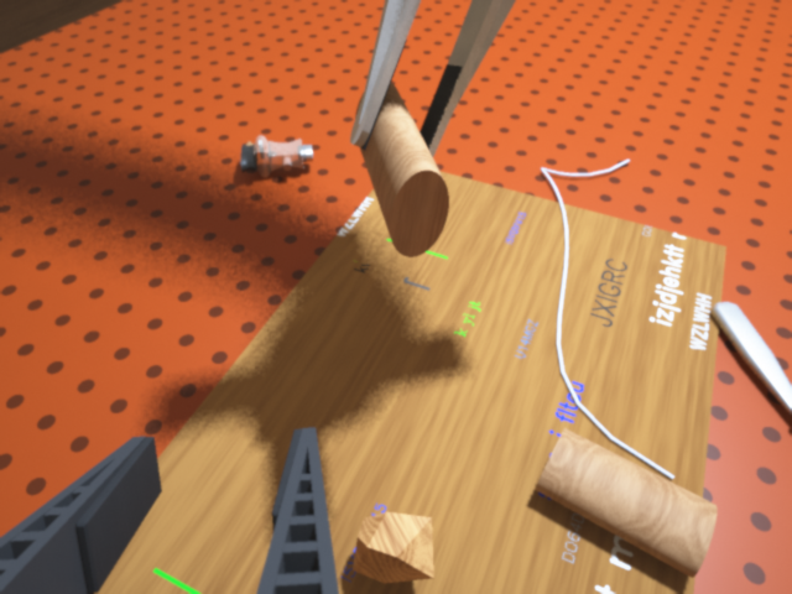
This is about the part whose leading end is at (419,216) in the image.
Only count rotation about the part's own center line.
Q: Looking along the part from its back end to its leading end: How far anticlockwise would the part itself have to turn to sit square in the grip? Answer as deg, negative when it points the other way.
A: +21
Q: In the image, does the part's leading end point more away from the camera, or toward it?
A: Toward
